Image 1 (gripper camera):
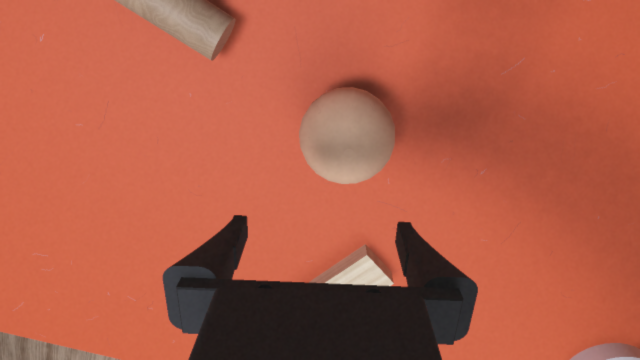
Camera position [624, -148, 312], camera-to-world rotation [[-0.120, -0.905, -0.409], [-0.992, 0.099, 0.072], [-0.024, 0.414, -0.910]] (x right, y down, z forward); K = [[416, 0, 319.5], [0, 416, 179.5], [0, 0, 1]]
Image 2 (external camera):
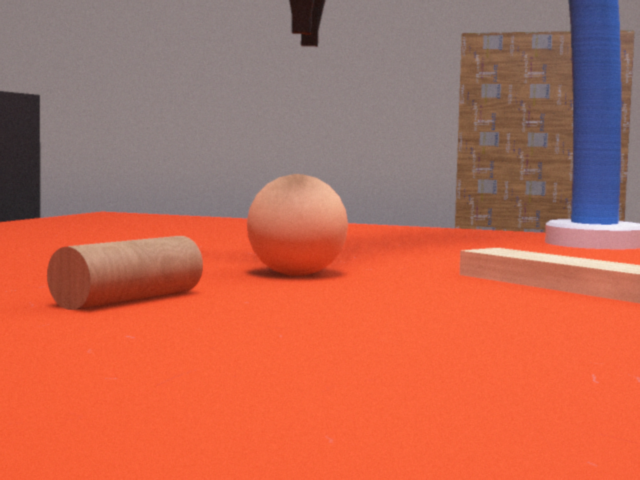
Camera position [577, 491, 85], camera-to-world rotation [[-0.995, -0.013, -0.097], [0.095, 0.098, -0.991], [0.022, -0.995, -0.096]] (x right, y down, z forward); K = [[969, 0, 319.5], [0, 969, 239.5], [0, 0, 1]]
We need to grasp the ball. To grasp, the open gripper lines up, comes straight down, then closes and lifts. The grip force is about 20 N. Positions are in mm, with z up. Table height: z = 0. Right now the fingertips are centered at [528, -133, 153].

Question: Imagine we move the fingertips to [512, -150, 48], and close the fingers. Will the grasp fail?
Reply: Yes.

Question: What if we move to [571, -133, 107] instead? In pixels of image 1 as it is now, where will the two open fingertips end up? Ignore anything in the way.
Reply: [248, 107] and [379, 112]

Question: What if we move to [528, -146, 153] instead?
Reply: [275, 223] and [424, 229]

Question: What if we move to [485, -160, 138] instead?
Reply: [320, 279] and [448, 284]

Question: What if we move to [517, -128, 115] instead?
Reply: [254, 208] and [376, 213]

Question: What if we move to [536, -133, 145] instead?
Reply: [247, 204] and [393, 210]

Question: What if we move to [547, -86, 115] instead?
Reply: [165, 167] and [292, 171]

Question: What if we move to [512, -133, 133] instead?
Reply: [261, 234] and [392, 239]
